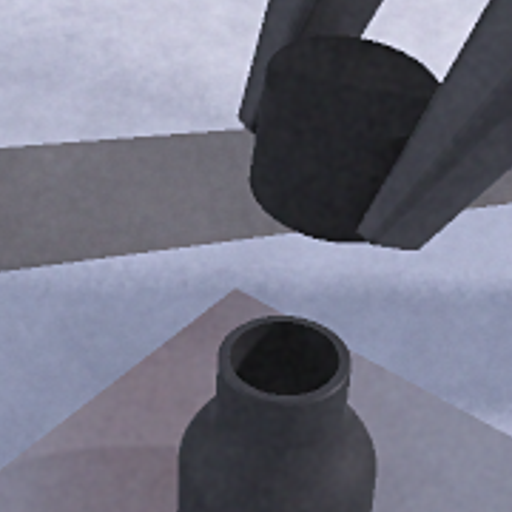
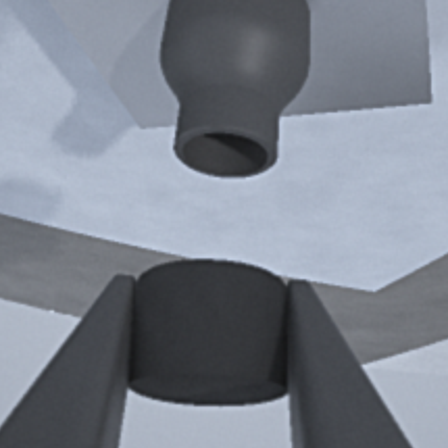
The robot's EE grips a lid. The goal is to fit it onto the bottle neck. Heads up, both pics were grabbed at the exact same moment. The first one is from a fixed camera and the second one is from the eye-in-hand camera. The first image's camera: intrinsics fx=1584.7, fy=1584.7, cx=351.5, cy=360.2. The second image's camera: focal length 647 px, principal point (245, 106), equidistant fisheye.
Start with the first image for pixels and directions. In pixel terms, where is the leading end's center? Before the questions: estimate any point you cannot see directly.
(334, 189)
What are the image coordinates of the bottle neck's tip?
(284, 357)
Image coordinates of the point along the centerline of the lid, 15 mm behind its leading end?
(347, 126)
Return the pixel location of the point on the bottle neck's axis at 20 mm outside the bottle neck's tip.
(289, 284)
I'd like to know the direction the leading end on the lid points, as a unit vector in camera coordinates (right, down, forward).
[-0.17, 0.72, 0.67]
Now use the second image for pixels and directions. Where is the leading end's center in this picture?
(211, 287)
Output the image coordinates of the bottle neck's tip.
(225, 155)
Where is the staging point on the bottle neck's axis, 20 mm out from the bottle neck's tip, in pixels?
(218, 224)
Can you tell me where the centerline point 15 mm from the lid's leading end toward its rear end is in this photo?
(209, 351)
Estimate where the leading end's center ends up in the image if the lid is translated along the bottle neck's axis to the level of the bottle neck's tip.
(226, 137)
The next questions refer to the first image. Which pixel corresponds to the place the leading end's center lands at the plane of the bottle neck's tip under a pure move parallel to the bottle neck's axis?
(321, 341)
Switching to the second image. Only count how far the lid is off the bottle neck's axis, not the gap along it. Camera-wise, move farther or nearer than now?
Farther
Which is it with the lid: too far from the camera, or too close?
Too close to the camera, 9 mm.
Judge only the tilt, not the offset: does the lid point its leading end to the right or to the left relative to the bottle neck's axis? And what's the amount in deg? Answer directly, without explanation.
left, 3°
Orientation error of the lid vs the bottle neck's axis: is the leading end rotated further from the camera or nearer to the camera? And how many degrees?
further, 4°
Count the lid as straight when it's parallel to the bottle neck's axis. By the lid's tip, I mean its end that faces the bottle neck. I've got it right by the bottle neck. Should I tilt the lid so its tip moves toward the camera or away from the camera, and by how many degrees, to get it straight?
Tip toward the camera, 4°
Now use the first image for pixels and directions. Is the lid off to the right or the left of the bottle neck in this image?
The right
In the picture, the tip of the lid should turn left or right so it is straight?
right
